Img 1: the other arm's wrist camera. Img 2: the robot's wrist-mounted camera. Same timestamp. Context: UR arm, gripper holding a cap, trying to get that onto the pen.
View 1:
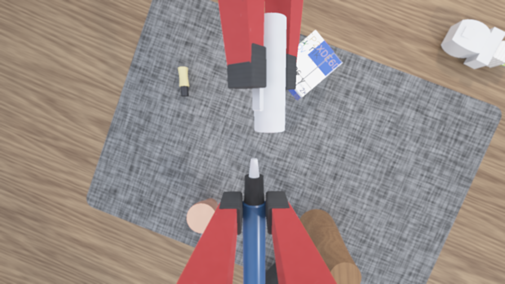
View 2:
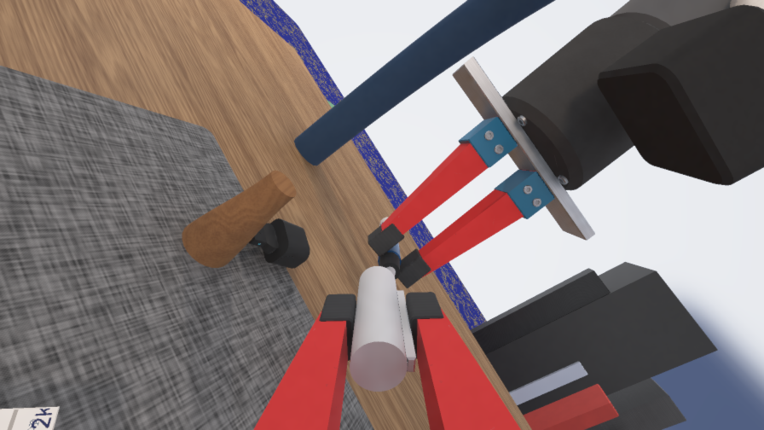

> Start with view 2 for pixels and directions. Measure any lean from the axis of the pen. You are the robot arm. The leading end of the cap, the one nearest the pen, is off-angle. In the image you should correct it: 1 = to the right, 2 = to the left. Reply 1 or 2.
1
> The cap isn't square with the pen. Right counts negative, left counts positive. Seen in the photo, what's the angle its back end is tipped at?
-1.5°
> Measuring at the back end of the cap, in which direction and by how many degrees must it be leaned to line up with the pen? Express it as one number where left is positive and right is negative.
+1.5°
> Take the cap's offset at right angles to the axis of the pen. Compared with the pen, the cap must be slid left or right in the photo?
Right
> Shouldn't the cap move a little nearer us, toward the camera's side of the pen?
No
